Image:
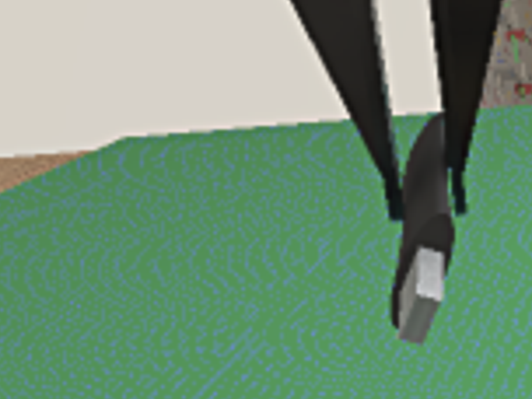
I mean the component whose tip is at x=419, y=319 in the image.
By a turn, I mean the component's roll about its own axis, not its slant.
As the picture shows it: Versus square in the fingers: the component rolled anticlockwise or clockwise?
Clockwise
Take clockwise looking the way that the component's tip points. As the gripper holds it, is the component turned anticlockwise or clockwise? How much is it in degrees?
25° anticlockwise
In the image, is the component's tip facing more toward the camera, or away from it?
Toward
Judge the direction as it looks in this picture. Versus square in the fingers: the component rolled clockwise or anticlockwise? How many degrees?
25° clockwise
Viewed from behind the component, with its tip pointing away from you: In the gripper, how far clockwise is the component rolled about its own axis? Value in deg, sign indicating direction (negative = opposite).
-25
